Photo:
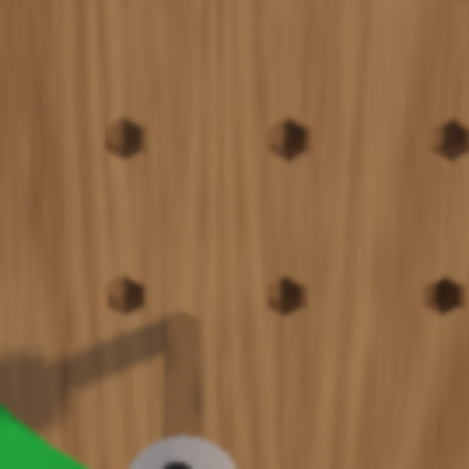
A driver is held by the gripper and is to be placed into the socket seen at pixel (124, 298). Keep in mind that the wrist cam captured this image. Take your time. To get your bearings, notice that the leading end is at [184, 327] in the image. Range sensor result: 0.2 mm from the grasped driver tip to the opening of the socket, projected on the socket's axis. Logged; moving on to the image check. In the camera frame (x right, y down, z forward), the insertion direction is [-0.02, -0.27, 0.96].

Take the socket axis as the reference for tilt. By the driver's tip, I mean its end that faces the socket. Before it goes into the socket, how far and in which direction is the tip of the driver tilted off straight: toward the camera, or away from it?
2° toward the camera

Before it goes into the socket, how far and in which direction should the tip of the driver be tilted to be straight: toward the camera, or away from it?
2° away from the camera

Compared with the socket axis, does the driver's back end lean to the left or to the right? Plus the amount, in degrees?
0°

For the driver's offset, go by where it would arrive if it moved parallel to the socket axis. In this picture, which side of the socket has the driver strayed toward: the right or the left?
It has strayed toward the right.

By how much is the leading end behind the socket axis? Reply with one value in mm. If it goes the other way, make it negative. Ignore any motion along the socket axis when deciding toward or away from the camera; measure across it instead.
+4
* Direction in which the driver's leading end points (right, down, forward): [-0.01, -0.30, 0.95]
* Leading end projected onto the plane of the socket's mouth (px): [184, 327]
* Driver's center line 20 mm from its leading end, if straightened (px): [184, 389]
